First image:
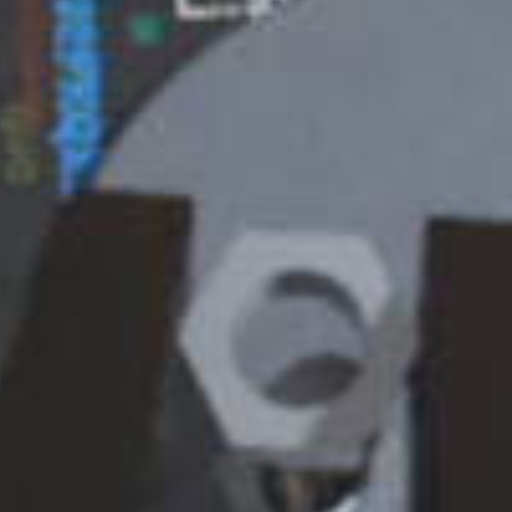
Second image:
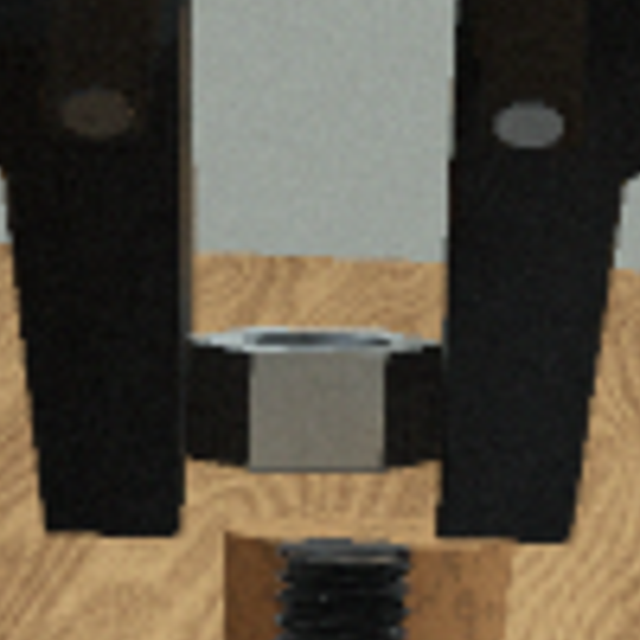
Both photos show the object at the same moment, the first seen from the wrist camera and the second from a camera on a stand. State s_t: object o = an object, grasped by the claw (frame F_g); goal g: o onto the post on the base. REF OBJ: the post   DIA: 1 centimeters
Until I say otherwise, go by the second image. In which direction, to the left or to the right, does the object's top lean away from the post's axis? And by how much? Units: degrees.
left, 1 degree
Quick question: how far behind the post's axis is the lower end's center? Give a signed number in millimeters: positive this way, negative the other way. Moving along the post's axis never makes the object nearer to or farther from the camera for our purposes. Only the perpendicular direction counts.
+2.5
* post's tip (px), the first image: [327, 410]
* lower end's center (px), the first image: [297, 361]
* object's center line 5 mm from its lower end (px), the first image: [298, 348]
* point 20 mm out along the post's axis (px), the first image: [340, 352]
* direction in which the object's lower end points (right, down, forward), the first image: [-0.03, 0.39, 0.92]
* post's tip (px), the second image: [346, 545]
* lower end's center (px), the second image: [312, 459]
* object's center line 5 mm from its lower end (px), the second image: [314, 389]
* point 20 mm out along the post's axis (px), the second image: [361, 263]
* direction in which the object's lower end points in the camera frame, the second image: [-0.04, 1.00, 0.01]
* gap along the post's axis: 5.8 mm
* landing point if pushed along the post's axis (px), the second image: [307, 540]
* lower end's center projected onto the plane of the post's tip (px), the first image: [295, 377]
